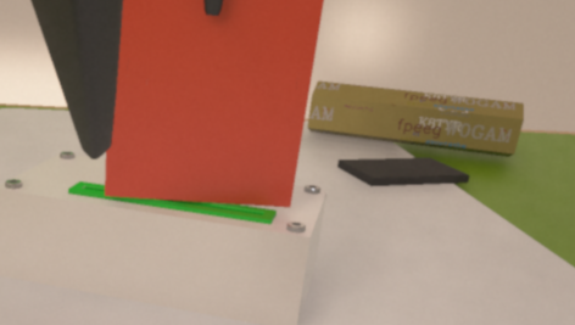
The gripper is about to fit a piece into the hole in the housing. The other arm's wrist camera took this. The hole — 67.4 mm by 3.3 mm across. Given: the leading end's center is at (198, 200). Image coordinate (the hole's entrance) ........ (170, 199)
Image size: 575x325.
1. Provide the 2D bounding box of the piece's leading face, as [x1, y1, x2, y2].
[106, 193, 289, 207]
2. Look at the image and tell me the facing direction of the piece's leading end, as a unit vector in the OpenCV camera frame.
[-0.08, 0.88, 0.47]
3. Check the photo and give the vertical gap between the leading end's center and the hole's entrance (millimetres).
0.8 mm
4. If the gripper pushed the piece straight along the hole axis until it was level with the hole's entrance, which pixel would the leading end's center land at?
(197, 202)
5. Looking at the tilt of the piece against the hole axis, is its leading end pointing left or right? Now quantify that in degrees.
Left, 1°
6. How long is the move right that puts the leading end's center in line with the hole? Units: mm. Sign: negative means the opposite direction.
-9.9
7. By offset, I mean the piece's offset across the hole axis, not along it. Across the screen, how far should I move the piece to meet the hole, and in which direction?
9.9 mm to the left
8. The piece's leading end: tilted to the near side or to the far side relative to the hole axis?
Far side
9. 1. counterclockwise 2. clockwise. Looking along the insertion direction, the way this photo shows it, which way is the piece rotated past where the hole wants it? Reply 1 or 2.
1
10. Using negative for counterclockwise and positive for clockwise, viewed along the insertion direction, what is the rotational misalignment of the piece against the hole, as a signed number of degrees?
-18°
